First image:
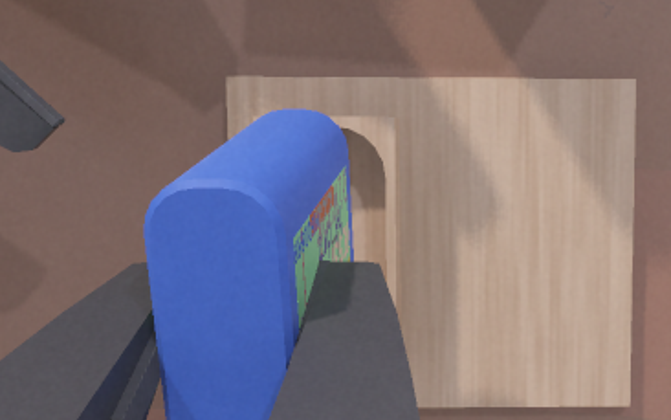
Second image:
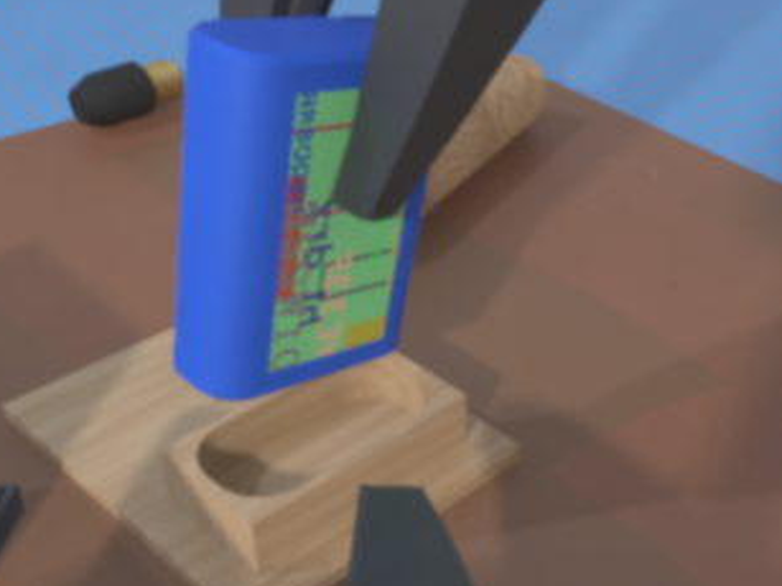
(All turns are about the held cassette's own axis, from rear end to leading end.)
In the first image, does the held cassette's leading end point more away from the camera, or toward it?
Away
